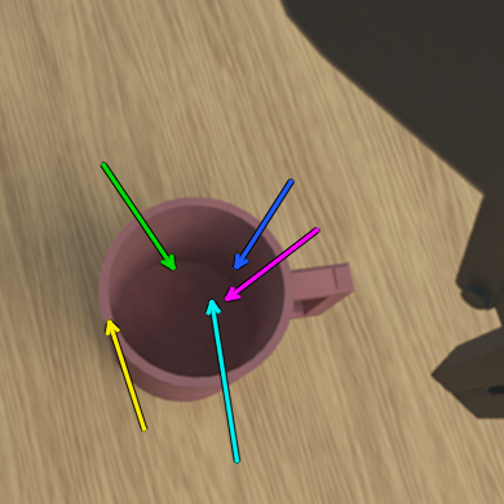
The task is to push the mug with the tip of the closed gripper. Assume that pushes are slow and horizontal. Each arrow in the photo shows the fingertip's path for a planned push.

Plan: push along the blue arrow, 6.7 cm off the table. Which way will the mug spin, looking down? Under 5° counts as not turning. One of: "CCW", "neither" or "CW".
neither
